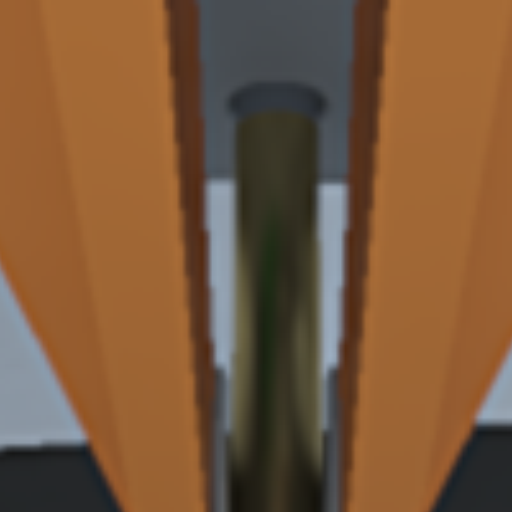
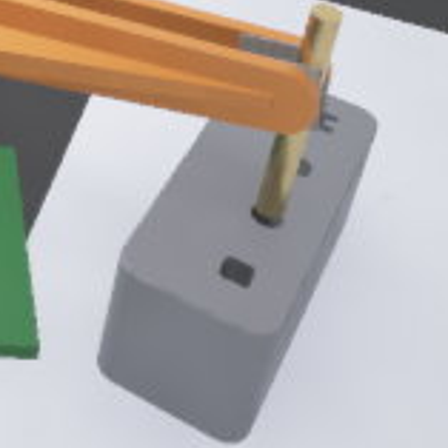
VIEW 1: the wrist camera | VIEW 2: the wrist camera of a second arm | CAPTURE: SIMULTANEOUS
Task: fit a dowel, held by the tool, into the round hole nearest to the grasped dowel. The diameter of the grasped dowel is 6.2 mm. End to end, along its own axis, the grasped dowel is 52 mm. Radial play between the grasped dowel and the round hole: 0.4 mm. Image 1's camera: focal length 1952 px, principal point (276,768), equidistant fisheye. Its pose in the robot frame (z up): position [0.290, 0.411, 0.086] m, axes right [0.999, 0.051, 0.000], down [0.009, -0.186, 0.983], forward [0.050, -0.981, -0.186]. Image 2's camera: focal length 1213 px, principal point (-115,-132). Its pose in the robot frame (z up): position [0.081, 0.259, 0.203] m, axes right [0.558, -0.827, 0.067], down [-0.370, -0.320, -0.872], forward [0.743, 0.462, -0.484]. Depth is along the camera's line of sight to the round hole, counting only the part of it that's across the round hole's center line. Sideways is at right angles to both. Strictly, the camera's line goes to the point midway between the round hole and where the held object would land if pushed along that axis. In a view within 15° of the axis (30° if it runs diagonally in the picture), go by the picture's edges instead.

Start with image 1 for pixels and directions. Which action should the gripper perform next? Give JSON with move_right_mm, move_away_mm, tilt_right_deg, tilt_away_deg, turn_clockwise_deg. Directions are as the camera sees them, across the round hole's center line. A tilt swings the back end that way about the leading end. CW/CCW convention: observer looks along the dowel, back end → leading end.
{"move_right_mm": 0.0, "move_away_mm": 0.0, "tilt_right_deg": 0, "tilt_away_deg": 0, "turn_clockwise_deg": 0}
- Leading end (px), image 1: (277,131)
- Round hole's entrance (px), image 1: (277,107)
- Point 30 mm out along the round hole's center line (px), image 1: (277,499)
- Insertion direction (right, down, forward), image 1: [0.00, -0.98, 0.19]
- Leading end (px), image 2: (270,208)
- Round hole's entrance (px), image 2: (267,215)
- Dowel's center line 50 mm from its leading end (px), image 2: (324,21)
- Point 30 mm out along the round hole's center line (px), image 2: (299,108)
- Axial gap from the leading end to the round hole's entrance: 2 mm
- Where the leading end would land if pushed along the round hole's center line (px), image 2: (267,215)
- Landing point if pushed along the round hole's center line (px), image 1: (277,107)
